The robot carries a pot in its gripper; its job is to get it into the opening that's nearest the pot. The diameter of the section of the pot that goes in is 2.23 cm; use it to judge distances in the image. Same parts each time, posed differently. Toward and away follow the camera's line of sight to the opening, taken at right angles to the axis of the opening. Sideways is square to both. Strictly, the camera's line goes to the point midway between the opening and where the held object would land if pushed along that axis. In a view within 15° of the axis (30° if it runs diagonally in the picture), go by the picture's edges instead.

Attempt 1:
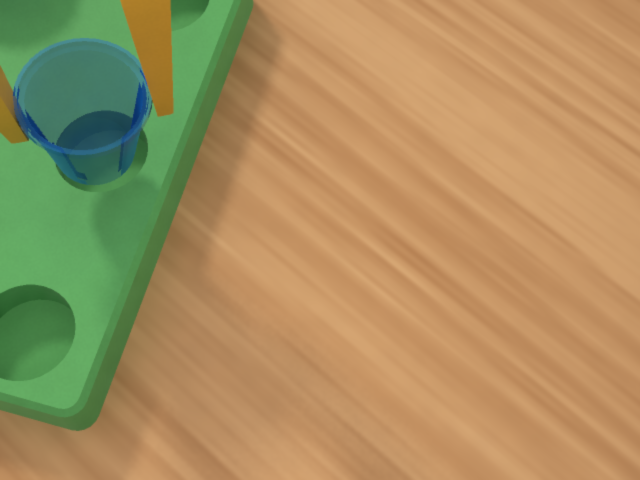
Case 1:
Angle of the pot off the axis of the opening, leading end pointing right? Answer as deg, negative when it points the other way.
-6
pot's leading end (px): (95, 150)
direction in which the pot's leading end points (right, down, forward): [-0.10, 0.40, 0.91]

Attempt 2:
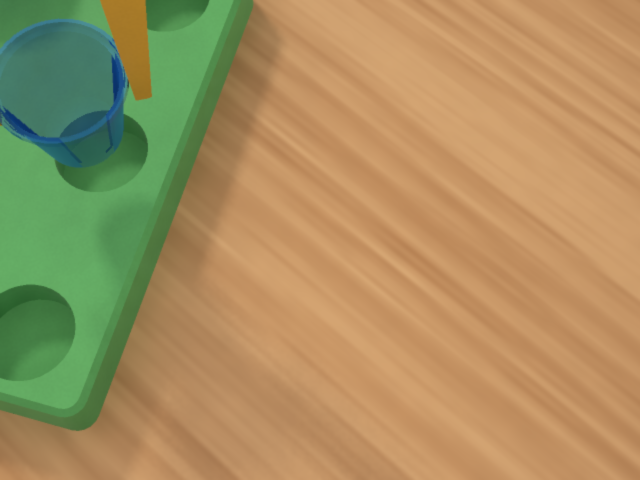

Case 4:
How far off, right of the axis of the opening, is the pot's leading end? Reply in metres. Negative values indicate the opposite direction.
-0.0025
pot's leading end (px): (83, 130)
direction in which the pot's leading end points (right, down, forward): [-0.01, 0.33, 0.94]

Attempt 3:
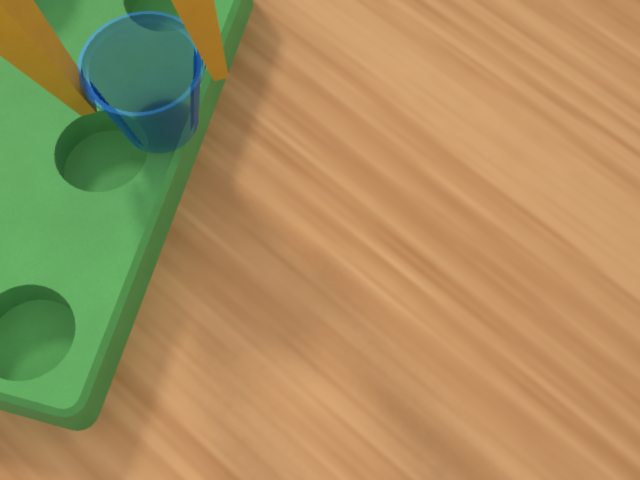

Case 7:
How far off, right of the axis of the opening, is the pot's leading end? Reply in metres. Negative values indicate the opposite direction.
0.0196

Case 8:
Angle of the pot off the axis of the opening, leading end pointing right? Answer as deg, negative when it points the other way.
1
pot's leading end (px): (161, 121)
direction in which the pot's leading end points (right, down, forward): [0.04, 0.45, 0.89]

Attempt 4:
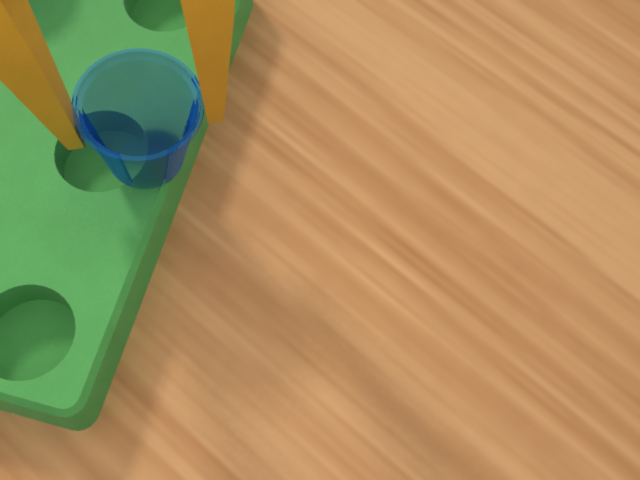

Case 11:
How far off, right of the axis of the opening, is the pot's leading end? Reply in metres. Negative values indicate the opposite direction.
0.0117

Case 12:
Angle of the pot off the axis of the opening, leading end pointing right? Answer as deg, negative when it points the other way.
-5
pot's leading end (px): (145, 155)
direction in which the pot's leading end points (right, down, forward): [-0.09, 0.40, 0.91]

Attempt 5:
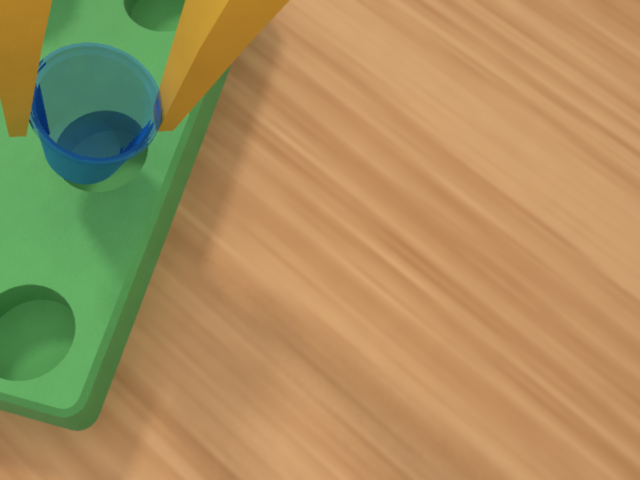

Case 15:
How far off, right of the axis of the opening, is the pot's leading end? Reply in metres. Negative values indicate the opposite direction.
-0.0044

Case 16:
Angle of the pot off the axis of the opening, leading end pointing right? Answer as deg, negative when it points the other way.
-15
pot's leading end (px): (83, 148)
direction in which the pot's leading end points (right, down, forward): [-0.32, 0.33, 0.89]

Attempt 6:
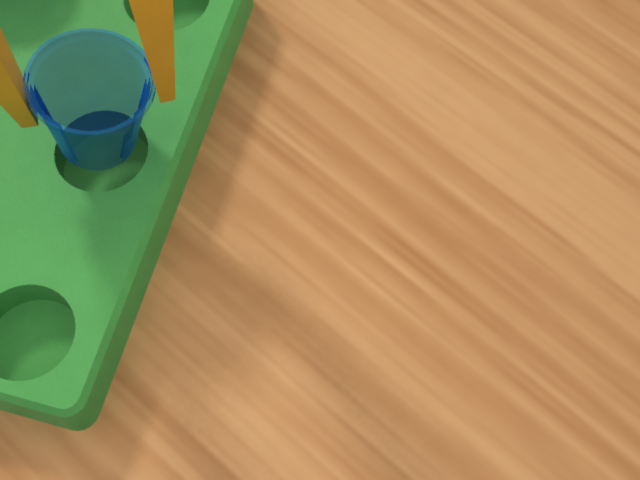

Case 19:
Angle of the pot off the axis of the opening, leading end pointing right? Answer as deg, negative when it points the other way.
-8
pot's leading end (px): (97, 138)
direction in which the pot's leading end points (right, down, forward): [-0.13, 0.45, 0.88]

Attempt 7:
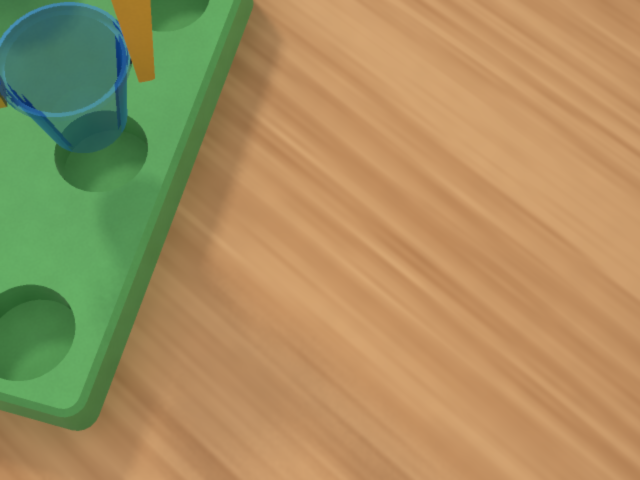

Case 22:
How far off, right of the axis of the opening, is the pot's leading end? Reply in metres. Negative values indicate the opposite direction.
0.0000

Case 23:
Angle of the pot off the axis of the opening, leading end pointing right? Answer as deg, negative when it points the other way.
0
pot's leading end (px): (87, 118)
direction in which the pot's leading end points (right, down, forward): [0.01, 0.42, 0.91]

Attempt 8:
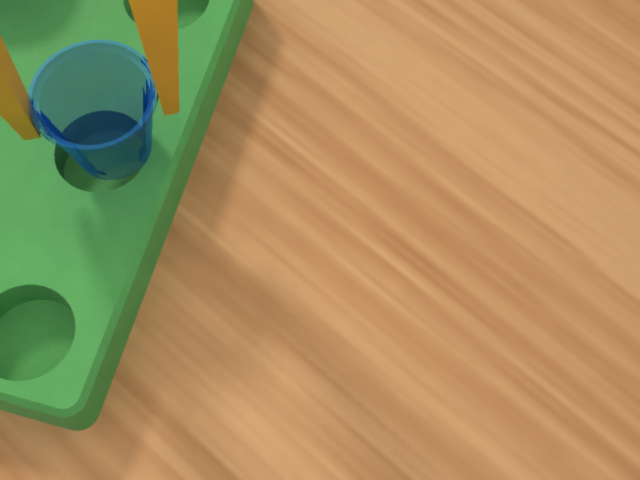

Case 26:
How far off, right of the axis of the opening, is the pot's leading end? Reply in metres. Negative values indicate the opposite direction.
0.0039

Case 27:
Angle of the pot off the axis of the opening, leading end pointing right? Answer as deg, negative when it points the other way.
0
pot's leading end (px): (114, 147)
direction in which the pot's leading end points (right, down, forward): [0.01, 0.42, 0.91]
